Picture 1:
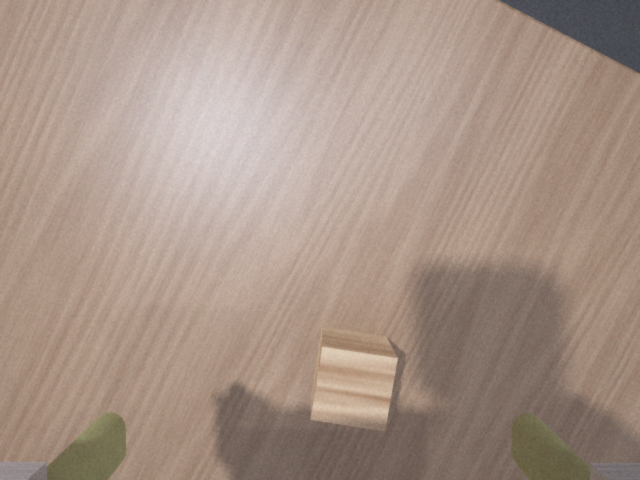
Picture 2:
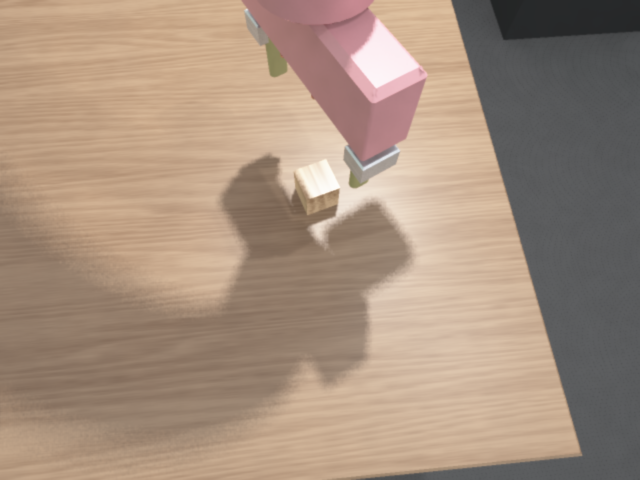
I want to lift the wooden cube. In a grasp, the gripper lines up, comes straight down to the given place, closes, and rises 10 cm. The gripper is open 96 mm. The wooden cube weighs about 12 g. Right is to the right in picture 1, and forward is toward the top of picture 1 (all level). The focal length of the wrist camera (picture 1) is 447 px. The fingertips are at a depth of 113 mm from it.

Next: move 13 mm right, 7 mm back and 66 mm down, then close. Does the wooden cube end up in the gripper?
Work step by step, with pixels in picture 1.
Open fingertips: [232, 368] and [470, 369]
Their height above the table: 8 mm
Way in: clear.
The fingers overlap it by 19 mm from their tips.
Width at the pads: 28 mm
Once gripped, the pads press on it about 10° from head-on.
Weight: about 12 g
Center of mass: [351, 375], 1 mm horizontally from the middle of where it's gripped
The pads can hold that.
Answer: Yes.

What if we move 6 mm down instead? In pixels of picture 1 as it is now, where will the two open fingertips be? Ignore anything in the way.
[139, 423] and [498, 423]

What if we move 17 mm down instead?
[153, 405] and [484, 406]
